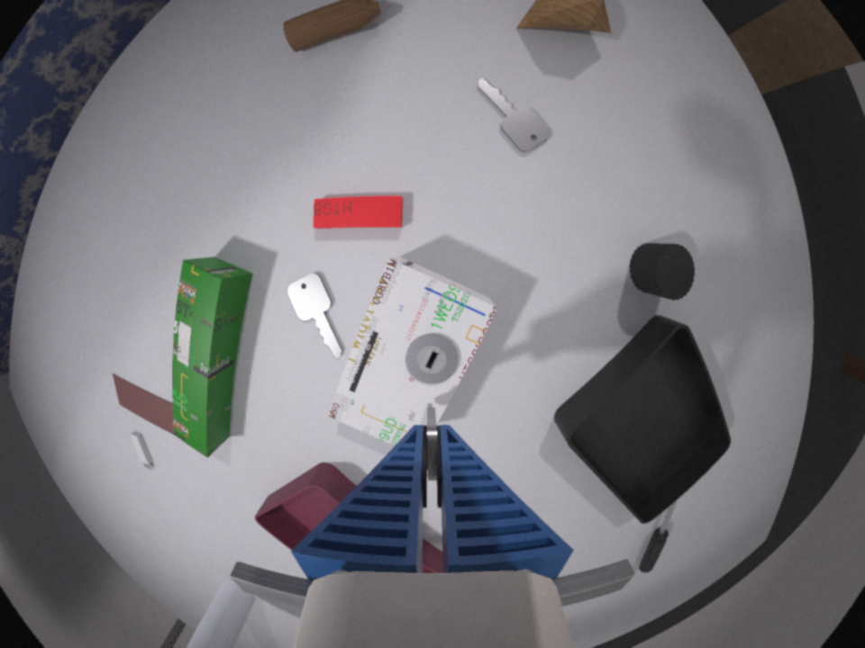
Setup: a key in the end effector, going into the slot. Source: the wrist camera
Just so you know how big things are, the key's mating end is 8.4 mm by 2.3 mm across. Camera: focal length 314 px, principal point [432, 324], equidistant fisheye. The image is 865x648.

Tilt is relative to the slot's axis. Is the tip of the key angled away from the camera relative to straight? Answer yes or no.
yes

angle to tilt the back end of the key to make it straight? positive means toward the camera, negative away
-8°

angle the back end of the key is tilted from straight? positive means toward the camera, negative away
+8°

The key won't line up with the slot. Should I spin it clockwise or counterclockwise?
Spin it 25° clockwise.

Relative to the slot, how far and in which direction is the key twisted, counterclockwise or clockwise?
It's twisted 25° counterclockwise.

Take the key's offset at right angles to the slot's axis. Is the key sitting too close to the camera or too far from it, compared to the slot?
Too far

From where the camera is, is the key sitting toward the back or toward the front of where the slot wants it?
back

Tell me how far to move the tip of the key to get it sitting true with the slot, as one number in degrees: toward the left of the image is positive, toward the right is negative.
-3°

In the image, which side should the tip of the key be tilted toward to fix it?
Right

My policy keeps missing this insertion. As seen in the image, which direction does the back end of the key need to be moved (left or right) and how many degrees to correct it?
Left, 3 degrees
